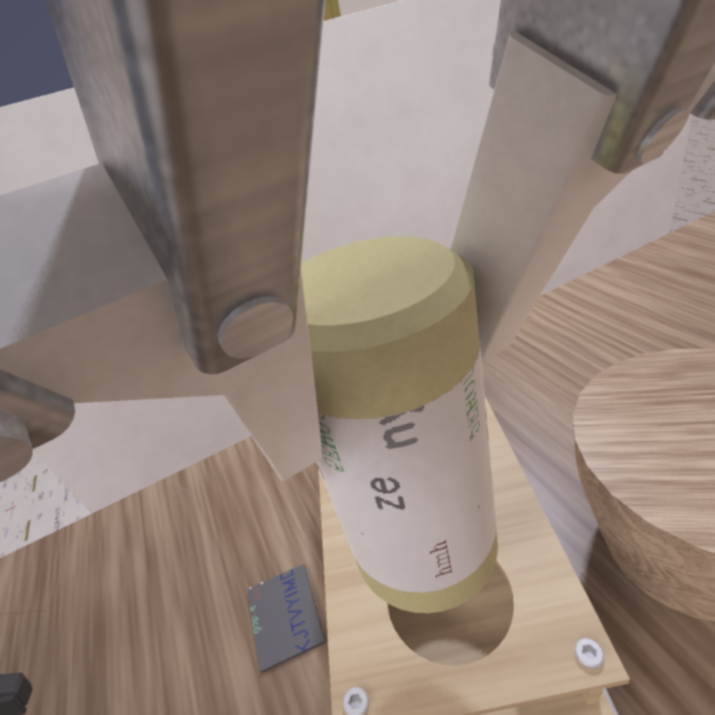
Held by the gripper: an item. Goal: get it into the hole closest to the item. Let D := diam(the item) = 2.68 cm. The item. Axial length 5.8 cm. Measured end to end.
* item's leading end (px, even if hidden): (426, 546)
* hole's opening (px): (448, 595)
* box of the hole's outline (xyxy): [386, 538, 514, 665]
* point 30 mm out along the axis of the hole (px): (434, 524)
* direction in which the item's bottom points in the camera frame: [0.22, 0.80, 0.56]
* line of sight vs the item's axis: 33°
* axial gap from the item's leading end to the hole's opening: 33 mm
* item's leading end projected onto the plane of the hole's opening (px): (443, 624)
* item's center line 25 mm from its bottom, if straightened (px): (407, 461)
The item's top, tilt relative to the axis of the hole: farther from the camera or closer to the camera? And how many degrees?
2° farther
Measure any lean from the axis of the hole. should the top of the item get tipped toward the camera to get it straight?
yes
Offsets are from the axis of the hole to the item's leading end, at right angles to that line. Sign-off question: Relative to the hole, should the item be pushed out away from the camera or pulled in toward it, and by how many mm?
Out away from the camera, 6 mm
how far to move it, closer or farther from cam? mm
farther, 6 mm
